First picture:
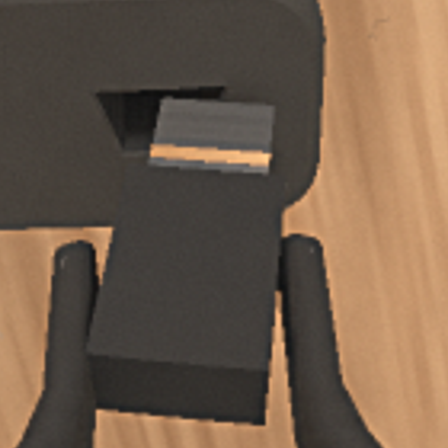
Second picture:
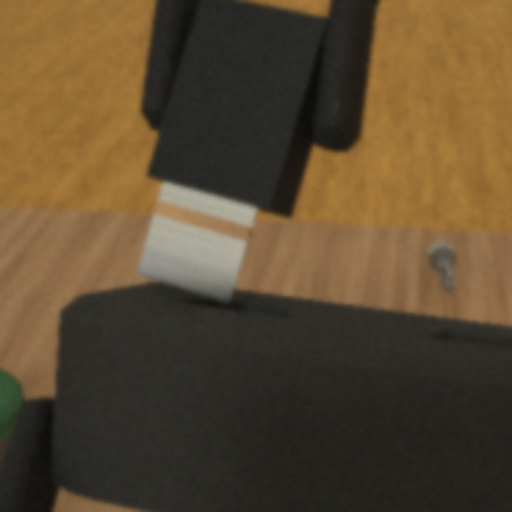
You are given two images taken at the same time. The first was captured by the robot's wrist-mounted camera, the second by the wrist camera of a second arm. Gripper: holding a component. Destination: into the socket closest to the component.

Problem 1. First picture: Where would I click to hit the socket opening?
[161, 122]
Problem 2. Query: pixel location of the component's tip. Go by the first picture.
[218, 124]
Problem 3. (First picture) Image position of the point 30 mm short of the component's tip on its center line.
[182, 356]
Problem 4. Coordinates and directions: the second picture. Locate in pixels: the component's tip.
[192, 290]
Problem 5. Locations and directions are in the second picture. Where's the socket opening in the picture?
[242, 305]
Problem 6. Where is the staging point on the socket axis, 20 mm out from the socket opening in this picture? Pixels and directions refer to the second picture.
[260, 132]
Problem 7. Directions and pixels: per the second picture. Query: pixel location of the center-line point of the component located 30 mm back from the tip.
[266, 45]
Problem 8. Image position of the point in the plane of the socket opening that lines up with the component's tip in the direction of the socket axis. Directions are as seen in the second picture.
[191, 299]
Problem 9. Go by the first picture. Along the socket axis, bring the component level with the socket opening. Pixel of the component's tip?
[218, 117]
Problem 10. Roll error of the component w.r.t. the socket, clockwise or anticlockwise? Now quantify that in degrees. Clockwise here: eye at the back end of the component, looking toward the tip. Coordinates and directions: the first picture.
Clockwise, 0.8°
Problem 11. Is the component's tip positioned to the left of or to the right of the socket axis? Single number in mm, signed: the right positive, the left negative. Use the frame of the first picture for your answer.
6.2
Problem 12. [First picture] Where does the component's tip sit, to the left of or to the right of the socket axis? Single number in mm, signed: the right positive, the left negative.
6.2
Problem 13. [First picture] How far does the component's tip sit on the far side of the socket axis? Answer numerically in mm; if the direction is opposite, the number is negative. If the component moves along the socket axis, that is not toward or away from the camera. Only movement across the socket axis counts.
-0.3
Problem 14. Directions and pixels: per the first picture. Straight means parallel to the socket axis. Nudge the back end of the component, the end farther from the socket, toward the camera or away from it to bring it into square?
Toward the camera
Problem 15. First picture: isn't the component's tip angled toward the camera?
yes
